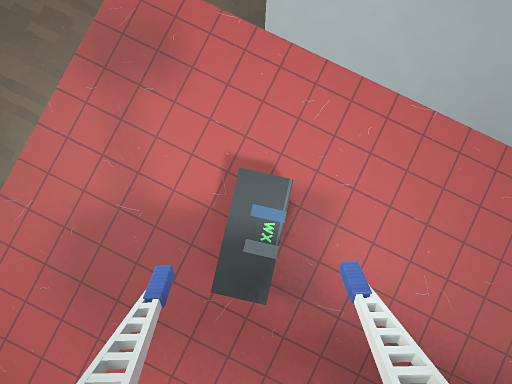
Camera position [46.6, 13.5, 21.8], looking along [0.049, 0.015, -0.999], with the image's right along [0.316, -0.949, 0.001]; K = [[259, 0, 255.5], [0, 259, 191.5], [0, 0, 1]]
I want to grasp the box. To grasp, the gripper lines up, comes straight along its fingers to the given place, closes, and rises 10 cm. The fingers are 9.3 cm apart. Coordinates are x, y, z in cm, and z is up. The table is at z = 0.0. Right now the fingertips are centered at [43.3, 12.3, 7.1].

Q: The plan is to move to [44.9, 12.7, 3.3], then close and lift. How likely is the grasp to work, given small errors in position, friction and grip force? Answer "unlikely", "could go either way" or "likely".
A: could go either way
